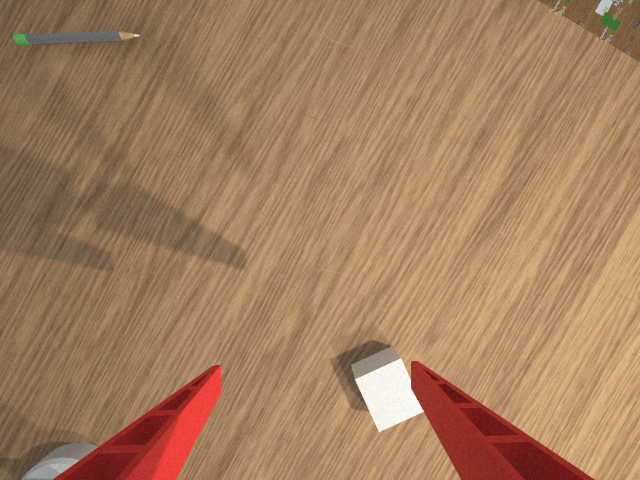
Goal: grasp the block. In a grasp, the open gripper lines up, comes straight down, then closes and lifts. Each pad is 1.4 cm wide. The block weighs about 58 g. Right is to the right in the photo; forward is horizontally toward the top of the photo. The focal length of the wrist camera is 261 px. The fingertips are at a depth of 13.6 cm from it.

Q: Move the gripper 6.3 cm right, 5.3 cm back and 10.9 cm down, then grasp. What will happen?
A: It's held firmly, and lifts cleanly.

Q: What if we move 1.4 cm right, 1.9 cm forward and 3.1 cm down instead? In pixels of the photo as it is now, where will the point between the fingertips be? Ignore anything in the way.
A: [337, 321]

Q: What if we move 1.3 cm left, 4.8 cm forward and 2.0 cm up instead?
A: [288, 294]

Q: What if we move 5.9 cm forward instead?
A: [316, 263]

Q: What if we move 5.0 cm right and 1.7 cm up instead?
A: [425, 395]
